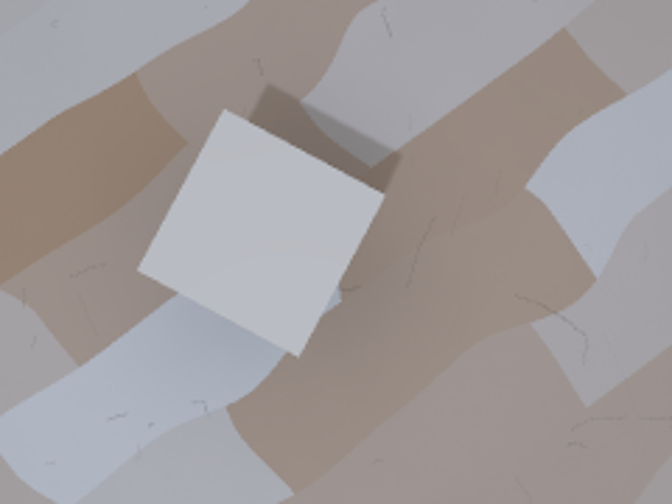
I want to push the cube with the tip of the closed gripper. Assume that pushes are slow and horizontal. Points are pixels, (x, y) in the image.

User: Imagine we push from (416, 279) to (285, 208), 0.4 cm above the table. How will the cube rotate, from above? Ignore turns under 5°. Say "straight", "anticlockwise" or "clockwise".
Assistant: anticlockwise
